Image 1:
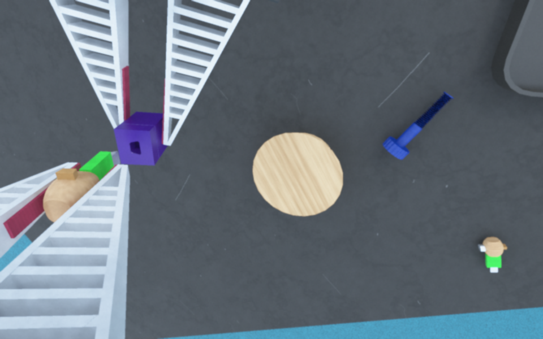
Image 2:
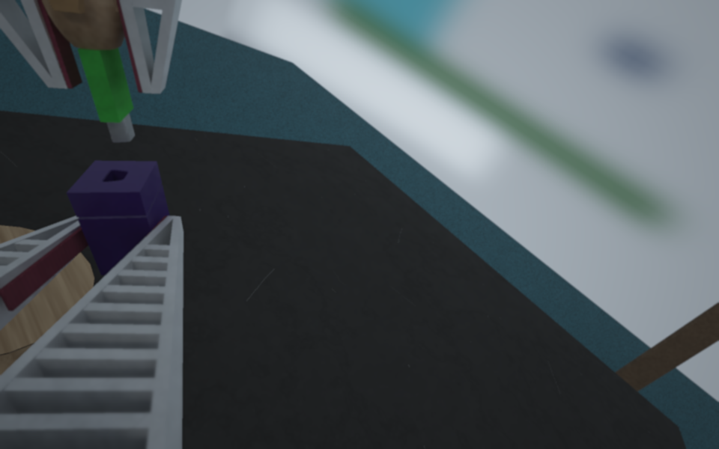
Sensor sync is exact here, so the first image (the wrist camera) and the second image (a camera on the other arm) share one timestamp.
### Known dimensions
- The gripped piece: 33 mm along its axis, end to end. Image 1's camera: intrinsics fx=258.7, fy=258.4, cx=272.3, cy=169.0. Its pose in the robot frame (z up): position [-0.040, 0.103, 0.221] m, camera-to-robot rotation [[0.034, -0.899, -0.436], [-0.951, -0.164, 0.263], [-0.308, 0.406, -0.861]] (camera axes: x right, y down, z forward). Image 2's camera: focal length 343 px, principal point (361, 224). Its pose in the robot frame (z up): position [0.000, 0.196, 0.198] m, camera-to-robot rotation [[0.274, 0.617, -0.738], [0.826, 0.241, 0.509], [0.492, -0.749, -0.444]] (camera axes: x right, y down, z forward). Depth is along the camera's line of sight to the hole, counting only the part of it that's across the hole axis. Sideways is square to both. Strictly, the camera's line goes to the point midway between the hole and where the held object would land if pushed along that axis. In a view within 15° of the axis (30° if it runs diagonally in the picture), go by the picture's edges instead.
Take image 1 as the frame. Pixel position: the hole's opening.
(135, 147)
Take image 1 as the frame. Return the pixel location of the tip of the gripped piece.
(114, 157)
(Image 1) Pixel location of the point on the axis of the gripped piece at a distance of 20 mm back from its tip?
(85, 185)
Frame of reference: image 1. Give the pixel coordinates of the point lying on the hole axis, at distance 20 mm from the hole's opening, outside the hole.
(112, 172)
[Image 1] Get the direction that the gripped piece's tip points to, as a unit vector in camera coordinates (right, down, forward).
[-0.08, -0.49, 0.87]
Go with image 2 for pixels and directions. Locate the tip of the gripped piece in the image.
(124, 138)
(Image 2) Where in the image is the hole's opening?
(116, 175)
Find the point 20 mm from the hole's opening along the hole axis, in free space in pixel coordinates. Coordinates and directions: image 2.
(87, 84)
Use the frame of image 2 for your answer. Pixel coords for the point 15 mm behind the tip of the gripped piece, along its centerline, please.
(103, 64)
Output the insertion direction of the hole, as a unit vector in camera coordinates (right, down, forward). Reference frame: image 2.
[-0.12, 0.82, 0.56]
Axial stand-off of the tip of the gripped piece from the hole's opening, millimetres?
9.1 mm
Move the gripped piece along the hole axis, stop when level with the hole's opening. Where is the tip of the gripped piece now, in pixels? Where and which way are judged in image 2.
(135, 175)
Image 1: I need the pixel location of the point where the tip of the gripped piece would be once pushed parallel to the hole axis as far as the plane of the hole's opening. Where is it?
(124, 147)
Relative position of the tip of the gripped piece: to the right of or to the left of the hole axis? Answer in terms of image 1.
left
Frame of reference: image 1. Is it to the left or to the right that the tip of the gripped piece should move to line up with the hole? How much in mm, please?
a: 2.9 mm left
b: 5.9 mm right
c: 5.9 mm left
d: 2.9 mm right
d
